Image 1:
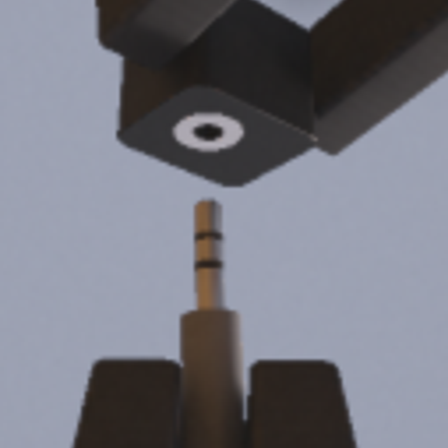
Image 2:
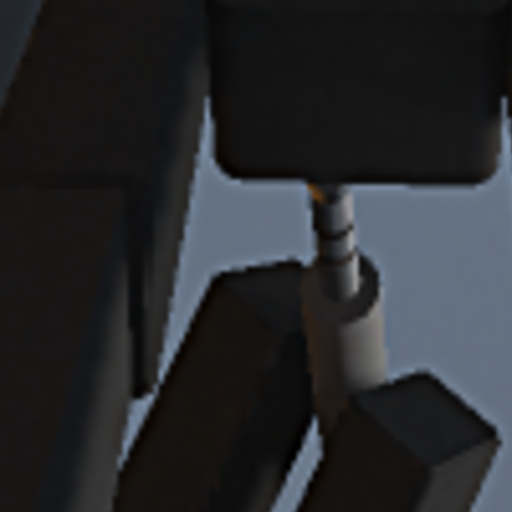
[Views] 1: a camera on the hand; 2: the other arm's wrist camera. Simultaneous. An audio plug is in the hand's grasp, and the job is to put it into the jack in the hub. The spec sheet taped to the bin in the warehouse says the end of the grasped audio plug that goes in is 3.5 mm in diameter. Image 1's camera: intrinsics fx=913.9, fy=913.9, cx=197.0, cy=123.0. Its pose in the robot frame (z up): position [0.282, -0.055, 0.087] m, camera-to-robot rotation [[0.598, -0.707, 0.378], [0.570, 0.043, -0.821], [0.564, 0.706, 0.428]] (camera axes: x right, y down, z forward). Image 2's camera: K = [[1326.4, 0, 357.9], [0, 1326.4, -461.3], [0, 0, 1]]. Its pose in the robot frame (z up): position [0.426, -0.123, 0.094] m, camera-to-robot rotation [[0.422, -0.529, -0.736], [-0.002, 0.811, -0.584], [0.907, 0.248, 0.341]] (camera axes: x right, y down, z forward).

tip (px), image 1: (207, 203)
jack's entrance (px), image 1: (208, 132)
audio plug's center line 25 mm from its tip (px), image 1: (213, 417)
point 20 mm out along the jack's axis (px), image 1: (206, 280)
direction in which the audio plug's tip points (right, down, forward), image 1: [-0.02, -0.88, 0.47]
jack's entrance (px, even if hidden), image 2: (327, 97)
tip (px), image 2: (329, 180)
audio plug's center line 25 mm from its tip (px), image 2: (348, 360)
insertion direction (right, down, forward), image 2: [0.02, -0.89, -0.45]
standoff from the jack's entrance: 9.9 mm
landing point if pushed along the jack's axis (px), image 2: (329, 95)
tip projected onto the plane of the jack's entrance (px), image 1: (208, 133)
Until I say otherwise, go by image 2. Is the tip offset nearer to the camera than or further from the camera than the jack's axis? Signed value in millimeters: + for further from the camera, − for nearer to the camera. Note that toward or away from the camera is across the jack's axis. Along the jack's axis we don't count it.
0.2
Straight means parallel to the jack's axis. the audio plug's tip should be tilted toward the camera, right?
no
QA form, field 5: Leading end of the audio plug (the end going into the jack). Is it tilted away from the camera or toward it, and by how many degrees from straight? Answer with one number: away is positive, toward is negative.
-1.6°
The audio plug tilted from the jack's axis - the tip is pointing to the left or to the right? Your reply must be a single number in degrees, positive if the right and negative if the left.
-4.2
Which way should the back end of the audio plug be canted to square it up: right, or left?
It should be canted left.
